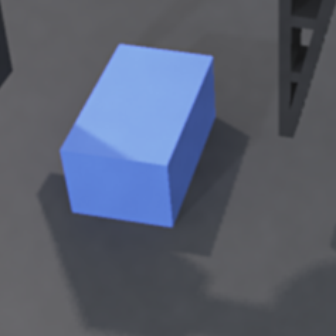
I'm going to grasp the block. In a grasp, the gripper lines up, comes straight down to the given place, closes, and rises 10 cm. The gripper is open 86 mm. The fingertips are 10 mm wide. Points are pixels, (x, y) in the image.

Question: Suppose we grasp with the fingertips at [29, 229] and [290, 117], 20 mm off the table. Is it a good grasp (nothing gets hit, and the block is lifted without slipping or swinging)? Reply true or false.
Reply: false
